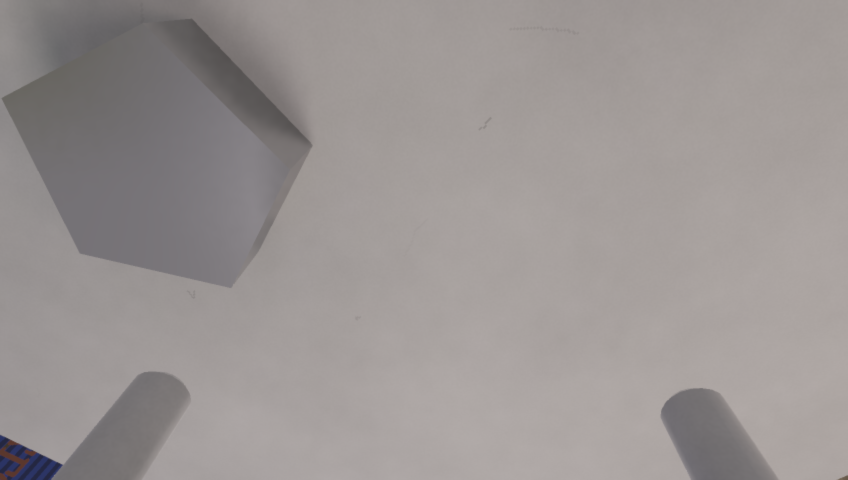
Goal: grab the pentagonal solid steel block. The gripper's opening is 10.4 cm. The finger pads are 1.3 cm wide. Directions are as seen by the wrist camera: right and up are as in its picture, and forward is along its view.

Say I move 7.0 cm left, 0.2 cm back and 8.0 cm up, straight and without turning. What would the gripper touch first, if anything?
Nothing

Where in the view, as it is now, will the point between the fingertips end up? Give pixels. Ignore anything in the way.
(100, 32)

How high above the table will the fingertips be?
3.8 cm

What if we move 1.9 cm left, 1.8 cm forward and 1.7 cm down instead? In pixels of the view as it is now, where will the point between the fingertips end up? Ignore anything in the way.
(349, 437)

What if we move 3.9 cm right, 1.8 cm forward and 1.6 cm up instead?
(567, 311)
